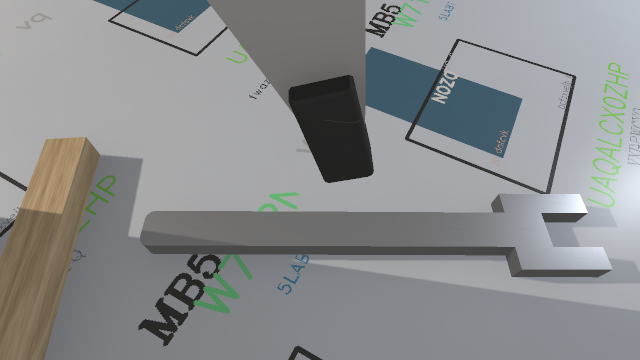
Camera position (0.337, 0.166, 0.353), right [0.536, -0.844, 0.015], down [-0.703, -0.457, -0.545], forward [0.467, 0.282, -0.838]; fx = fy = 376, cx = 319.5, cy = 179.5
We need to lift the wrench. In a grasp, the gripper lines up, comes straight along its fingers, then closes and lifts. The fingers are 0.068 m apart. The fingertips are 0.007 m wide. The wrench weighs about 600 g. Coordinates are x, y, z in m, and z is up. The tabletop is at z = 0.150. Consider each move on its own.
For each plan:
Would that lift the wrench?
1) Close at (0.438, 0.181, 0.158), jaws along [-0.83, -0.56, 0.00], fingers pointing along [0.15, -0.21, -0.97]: Yes
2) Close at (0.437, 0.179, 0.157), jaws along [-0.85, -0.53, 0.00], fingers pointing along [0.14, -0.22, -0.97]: Yes
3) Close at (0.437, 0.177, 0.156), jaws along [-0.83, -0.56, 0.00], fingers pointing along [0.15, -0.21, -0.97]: Yes
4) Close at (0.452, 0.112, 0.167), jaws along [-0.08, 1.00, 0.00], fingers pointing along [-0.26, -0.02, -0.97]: No
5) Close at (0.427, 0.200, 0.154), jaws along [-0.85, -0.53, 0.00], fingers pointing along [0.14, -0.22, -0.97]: Yes
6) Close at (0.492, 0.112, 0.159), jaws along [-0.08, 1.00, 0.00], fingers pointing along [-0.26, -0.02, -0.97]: No
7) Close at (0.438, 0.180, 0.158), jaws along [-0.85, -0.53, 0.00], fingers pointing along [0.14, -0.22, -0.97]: Yes
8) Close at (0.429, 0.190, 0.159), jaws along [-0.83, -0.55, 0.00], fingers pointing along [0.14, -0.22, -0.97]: Yes
